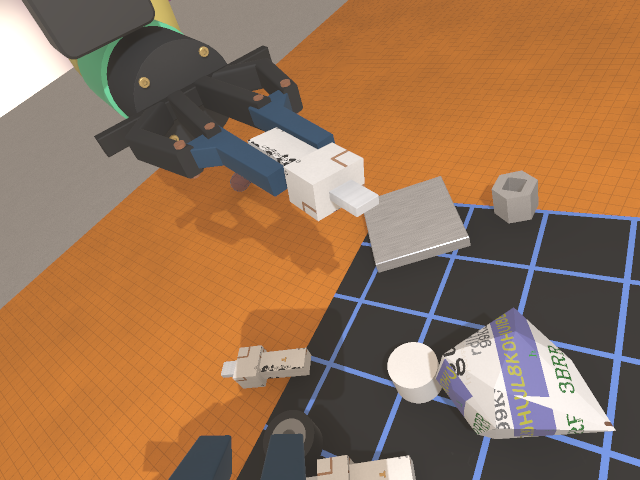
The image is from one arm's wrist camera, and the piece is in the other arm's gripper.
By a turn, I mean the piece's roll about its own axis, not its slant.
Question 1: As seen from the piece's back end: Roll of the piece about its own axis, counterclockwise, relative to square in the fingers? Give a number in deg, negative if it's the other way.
8

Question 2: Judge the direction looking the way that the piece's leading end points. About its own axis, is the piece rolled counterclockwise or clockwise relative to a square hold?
counterclockwise

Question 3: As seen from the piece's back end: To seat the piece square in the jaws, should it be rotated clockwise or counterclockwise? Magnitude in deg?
clockwise, 8°
